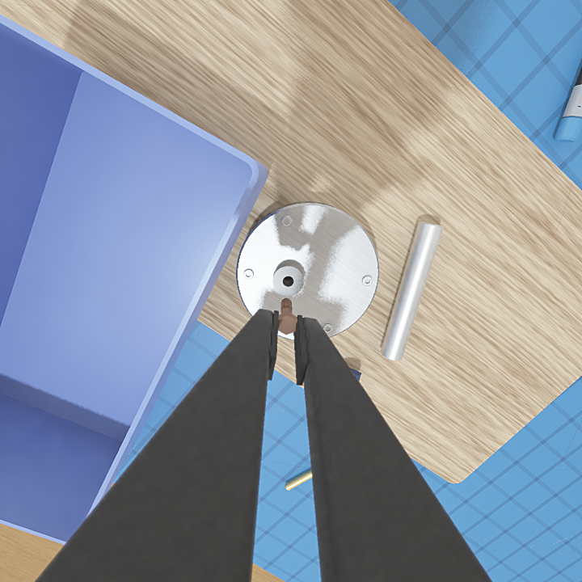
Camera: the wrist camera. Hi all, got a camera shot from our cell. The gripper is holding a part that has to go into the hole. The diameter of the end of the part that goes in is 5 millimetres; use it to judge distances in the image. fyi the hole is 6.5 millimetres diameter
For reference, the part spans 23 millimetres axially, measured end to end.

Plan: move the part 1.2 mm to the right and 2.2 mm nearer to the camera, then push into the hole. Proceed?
No. That move goes the wrong way. Tilt the part's back end 3.2° nearer to the camera, pivoting on its tip. Move the part 1.2 mm to the right and 2.2 mm further from the camera. Then push it straight in.
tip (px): (286, 302)
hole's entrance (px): (288, 281)
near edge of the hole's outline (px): (288, 276)
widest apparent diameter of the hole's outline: 11 px
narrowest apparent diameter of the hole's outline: 11 px
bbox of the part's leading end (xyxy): [281, 297, 291, 307]
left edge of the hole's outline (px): (282, 281)
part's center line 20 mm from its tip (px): (287, 322)
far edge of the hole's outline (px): (288, 286)
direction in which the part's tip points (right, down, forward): [-0.03, -0.36, 0.93]
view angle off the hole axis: 16.4°
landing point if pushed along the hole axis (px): (286, 277)
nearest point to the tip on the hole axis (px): (289, 307)
